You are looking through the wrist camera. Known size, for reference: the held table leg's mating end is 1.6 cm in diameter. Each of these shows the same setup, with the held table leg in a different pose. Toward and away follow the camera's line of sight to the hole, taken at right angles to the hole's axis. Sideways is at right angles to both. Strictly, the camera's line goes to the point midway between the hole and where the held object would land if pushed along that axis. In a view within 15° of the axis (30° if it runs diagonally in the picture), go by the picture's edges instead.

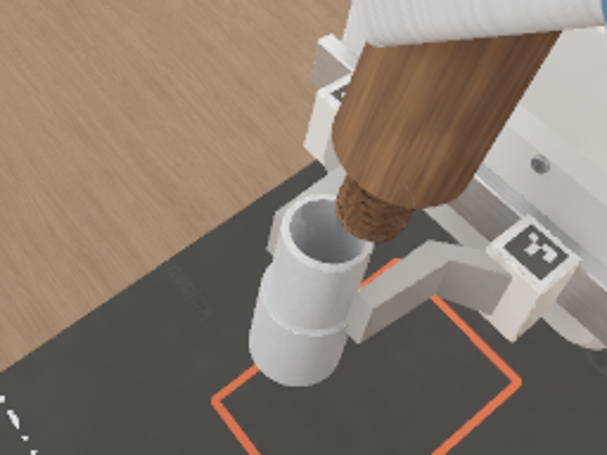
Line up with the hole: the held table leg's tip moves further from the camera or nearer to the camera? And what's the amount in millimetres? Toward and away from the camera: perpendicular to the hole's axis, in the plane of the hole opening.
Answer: Further, 0.8 mm

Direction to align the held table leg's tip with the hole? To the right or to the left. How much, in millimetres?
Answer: Left, 7.2 mm

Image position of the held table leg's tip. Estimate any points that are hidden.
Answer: (369, 212)

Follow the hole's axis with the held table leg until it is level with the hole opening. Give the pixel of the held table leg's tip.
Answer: (359, 243)

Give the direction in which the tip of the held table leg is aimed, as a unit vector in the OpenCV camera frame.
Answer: [-0.27, 0.64, 0.72]

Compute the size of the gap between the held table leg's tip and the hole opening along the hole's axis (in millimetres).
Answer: 11.1 mm

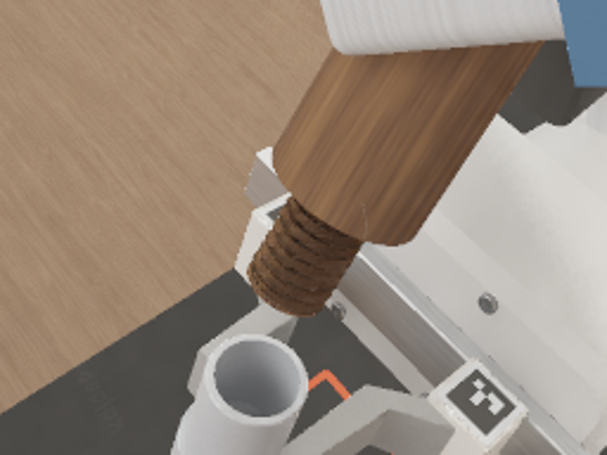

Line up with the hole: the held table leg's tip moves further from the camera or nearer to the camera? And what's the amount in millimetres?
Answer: Nearer, 1.0 mm

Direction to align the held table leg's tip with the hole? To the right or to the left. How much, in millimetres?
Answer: Right, 1.3 mm

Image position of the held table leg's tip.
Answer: (284, 288)

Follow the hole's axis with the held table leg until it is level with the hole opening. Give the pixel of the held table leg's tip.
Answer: (253, 370)

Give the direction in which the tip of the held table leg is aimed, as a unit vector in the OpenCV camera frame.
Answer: [-0.49, 0.80, 0.34]

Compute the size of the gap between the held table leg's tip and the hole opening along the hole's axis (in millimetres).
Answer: 26.6 mm

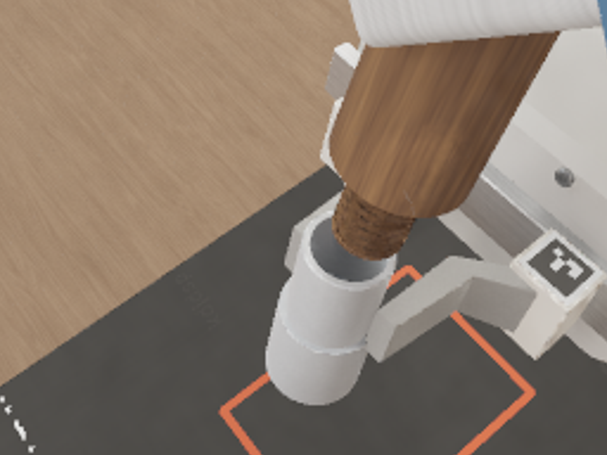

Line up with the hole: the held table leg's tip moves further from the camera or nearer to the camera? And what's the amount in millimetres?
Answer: Further, 1.2 mm

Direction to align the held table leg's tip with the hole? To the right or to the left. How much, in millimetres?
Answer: Left, 2.2 mm

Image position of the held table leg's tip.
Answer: (366, 230)

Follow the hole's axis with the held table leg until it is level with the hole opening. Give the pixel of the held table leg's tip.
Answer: (358, 255)

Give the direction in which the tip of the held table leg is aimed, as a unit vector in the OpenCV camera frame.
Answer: [-0.28, 0.69, 0.67]

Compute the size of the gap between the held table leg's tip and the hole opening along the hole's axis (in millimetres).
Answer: 8.6 mm

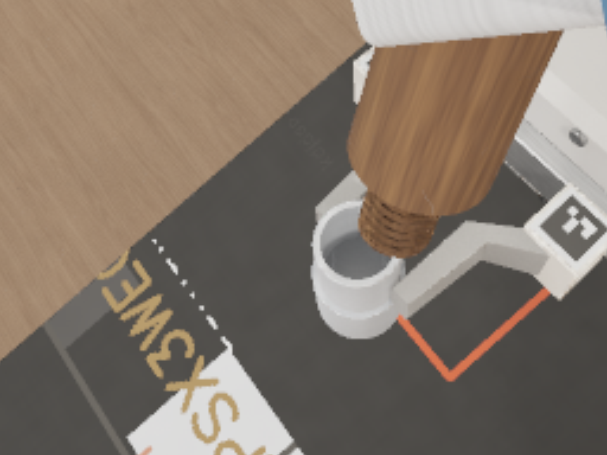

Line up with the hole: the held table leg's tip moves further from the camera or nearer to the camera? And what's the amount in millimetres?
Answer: Further, 3.5 mm

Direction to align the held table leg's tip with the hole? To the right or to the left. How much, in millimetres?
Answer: Left, 7.9 mm

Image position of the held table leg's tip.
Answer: (393, 228)

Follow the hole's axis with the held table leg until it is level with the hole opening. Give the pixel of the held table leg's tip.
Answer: (391, 257)

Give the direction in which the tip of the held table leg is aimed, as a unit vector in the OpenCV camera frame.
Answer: [-0.20, 0.69, 0.69]

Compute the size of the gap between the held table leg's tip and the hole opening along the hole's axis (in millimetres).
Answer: 20.8 mm

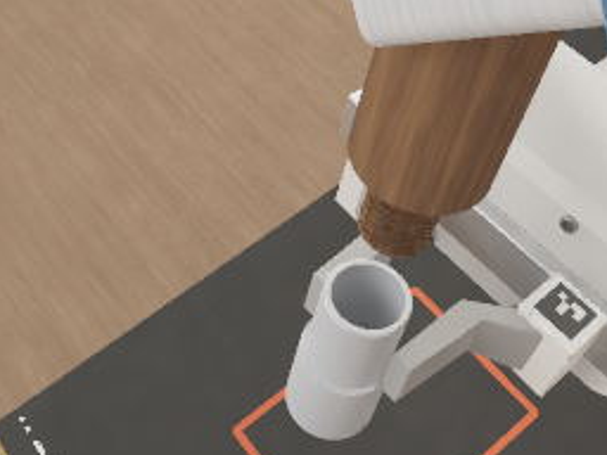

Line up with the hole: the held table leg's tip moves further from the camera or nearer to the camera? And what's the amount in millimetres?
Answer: 0.0 mm

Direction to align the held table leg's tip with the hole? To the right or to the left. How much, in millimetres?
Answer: 0.0 mm

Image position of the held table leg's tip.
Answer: (393, 228)

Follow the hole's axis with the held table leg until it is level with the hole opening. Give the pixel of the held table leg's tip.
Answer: (368, 295)

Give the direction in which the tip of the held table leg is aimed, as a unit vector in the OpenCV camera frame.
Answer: [-0.20, 0.69, 0.69]

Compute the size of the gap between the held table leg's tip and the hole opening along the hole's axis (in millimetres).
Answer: 25.4 mm

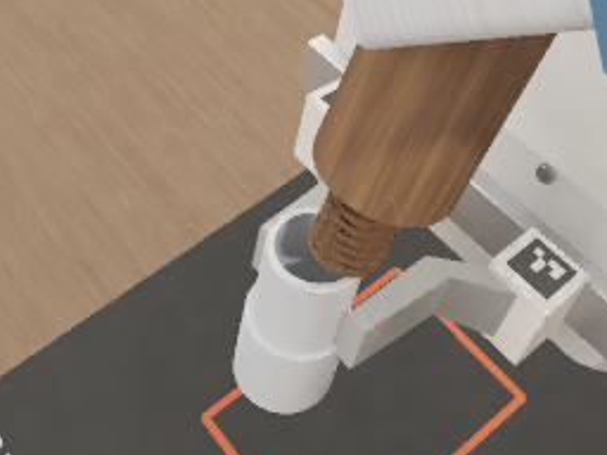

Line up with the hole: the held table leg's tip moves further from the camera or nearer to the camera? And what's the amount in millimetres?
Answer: Further, 0.7 mm

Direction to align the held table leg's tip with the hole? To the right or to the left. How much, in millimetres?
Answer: Left, 5.3 mm

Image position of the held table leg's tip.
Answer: (344, 249)

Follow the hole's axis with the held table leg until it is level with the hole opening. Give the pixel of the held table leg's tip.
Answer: (341, 257)

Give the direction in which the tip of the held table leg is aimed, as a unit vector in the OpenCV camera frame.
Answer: [-0.34, 0.74, 0.58]

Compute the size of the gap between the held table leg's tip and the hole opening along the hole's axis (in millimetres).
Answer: 2.9 mm

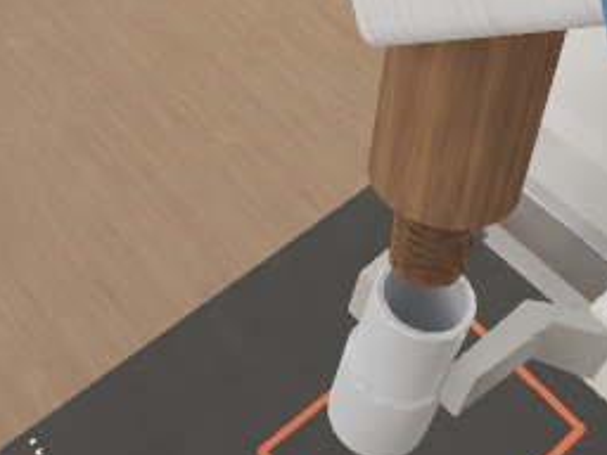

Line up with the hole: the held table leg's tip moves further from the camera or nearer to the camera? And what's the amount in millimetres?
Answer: Nearer, 4.2 mm

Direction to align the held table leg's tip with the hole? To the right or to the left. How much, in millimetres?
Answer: Right, 2.5 mm

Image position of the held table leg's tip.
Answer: (426, 261)

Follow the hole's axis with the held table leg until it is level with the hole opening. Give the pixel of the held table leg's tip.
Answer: (420, 274)

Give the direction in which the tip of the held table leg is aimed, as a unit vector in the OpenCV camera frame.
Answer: [-0.10, 0.79, 0.60]

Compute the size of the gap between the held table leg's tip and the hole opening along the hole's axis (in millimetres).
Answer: 4.6 mm

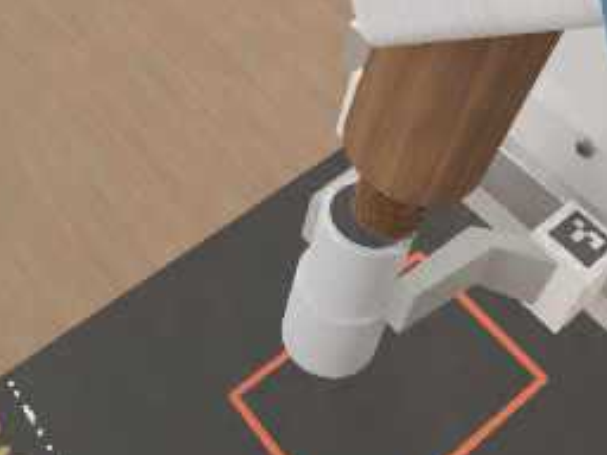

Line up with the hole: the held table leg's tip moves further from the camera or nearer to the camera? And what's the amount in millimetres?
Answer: Nearer, 1.9 mm

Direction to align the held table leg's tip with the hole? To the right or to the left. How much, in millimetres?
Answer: Left, 2.8 mm

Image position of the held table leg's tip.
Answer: (385, 210)

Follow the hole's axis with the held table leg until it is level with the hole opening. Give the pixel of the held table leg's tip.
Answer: (385, 212)

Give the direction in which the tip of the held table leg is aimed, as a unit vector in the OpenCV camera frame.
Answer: [-0.22, 0.63, 0.74]

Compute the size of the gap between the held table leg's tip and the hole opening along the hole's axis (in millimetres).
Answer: 0.7 mm
